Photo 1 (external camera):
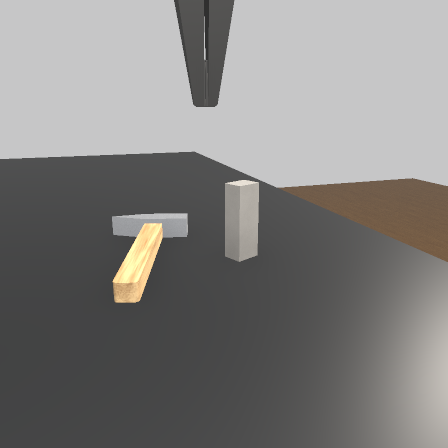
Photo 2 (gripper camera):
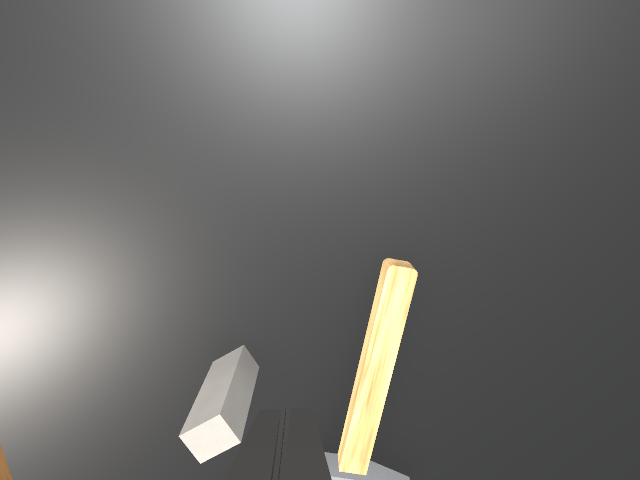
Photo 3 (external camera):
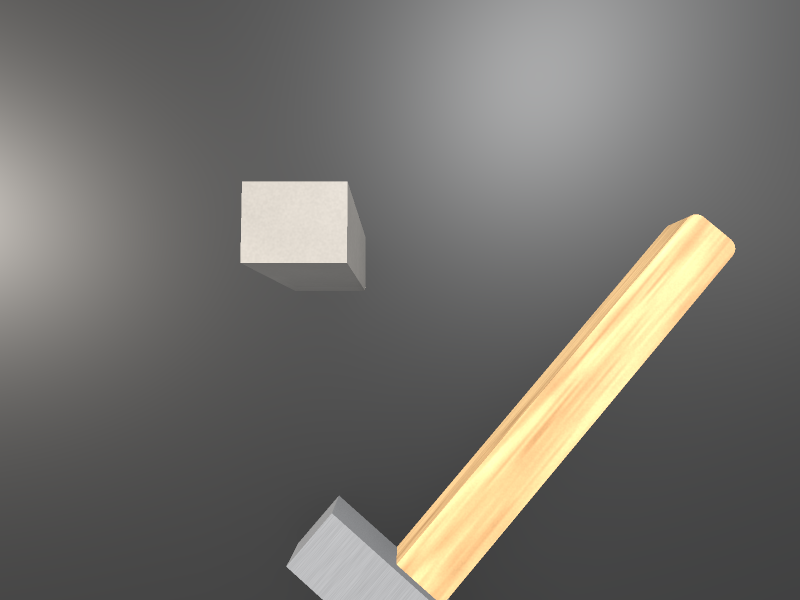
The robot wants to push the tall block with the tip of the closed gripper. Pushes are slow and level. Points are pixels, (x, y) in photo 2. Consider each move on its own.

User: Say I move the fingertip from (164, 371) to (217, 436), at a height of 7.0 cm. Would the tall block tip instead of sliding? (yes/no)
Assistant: yes

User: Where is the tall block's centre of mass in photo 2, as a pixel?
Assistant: (224, 396)

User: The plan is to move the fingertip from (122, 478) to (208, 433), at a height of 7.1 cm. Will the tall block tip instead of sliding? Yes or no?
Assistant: Yes
